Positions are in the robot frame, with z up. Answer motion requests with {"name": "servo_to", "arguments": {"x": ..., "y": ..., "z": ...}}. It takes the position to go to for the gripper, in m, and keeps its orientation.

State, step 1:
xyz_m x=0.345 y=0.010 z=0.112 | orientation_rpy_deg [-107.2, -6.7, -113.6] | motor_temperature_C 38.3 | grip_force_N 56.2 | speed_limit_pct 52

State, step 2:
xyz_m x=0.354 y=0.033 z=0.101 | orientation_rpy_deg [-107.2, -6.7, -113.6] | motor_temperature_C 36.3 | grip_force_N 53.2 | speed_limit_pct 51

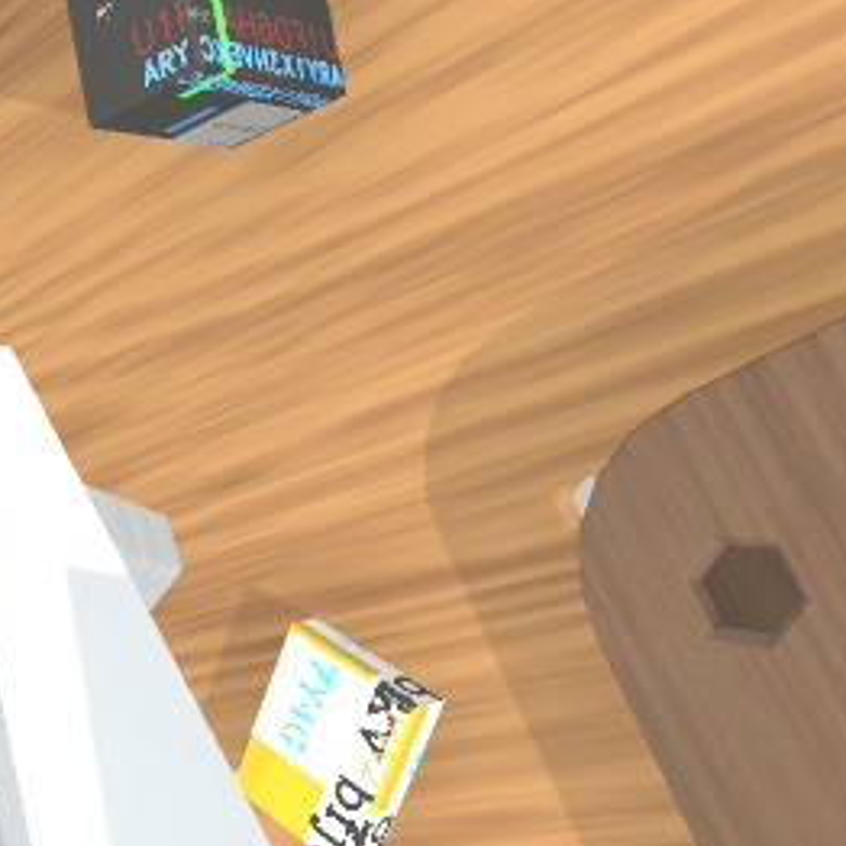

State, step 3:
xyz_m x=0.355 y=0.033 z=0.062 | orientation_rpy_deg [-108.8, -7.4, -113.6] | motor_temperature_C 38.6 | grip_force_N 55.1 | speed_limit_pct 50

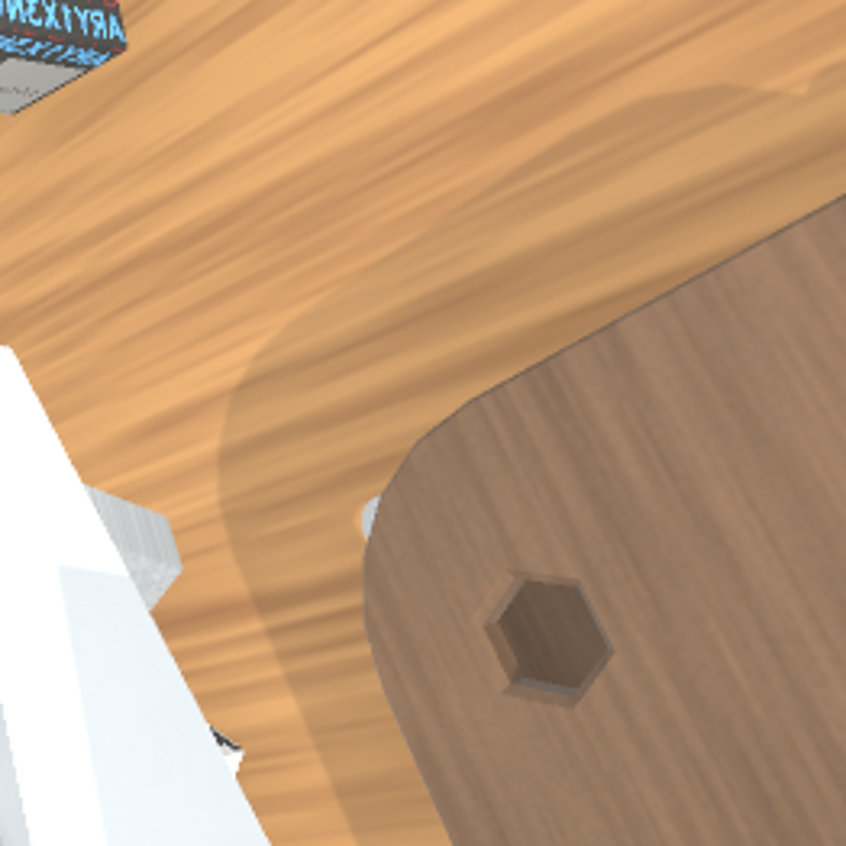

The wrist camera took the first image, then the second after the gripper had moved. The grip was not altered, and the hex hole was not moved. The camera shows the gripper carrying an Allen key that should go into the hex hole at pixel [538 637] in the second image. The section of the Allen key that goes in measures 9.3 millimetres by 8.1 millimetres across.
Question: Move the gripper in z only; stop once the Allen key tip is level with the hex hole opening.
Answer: {"name": "servo_to", "arguments": {"x": 0.355, "y": 0.033, "z": 0.042}}
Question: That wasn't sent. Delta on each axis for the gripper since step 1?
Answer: x=0.010 y=0.023 z=-0.050
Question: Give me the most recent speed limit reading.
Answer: 50%
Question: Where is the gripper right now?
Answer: x=0.355 y=0.033 z=0.062
